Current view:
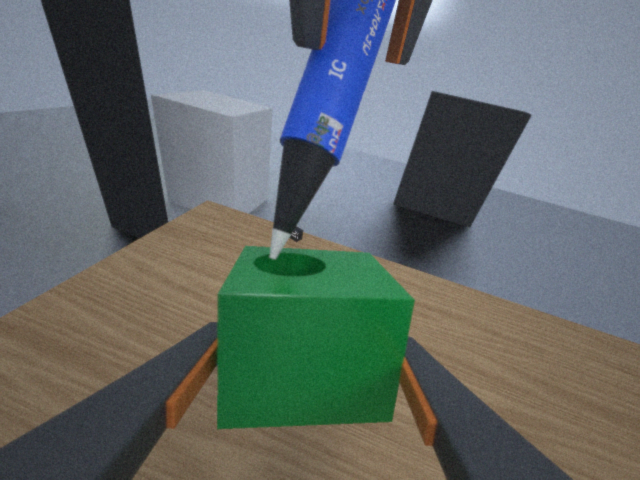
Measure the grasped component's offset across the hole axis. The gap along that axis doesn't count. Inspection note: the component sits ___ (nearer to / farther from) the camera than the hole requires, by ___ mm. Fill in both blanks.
Farther from, 1.9 mm
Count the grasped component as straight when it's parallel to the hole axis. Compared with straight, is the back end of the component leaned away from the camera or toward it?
Away from the camera
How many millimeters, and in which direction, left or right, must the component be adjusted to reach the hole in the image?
5.3 mm, right
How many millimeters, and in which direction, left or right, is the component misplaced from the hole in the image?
5.3 mm, left
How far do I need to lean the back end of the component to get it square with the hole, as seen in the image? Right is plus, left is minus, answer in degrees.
-16°
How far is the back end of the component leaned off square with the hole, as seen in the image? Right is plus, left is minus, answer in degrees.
16°
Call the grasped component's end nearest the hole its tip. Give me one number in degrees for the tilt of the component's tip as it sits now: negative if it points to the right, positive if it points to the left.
+16°
